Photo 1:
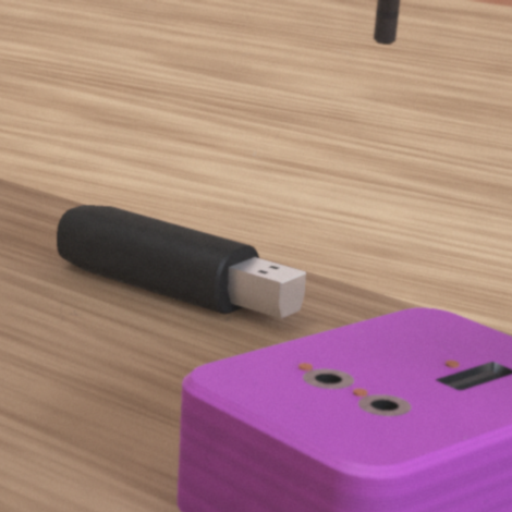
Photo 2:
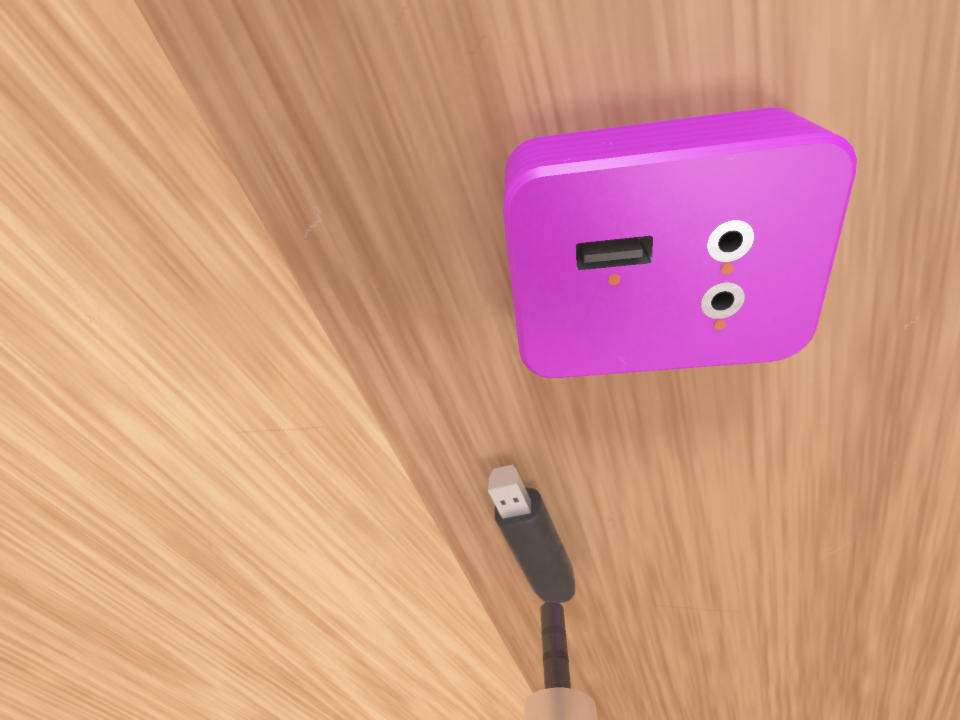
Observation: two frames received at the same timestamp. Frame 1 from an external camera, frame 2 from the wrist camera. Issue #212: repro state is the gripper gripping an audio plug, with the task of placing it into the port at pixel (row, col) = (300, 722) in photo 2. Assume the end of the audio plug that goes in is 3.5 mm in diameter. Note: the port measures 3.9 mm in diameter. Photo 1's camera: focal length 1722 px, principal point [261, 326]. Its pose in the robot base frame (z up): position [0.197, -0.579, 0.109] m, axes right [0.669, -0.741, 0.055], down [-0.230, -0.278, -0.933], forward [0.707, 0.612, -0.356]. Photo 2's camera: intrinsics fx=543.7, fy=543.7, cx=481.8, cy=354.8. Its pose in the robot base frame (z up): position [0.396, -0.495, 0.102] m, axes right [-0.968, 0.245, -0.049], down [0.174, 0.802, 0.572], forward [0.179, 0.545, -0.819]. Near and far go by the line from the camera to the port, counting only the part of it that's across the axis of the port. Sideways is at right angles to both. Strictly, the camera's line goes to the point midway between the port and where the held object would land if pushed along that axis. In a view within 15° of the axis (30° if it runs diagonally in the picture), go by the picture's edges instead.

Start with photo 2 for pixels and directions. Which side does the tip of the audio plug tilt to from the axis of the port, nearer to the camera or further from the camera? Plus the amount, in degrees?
Further, 3°

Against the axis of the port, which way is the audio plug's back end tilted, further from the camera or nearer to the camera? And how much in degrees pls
Nearer, 3°

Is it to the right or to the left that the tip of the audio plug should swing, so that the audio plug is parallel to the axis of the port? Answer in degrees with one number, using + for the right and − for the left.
2

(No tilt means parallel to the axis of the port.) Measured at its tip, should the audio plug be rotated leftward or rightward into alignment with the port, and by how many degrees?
Rightward, 2°

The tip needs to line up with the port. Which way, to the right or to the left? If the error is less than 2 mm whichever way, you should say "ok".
Right

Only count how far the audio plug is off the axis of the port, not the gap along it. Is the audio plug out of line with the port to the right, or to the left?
left

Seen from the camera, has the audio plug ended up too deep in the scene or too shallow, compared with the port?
Too deep

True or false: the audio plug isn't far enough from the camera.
False
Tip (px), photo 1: [384, 42]
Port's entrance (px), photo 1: [328, 379]
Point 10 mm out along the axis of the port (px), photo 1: [333, 311]
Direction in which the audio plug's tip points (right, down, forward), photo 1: [-0.08, 0.91, 0.40]
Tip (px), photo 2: [551, 605]
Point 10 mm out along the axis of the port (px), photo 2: [742, 331]
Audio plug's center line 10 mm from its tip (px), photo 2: [556, 674]
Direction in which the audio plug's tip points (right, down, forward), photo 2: [0.04, -0.53, 0.85]
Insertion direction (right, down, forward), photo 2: [0.05, -0.57, 0.82]
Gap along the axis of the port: 39.2 mm
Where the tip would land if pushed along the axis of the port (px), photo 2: [541, 427]
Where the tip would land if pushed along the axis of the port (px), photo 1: [364, 281]

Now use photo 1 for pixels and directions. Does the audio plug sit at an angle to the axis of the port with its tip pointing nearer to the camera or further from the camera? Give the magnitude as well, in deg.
Further, 3°
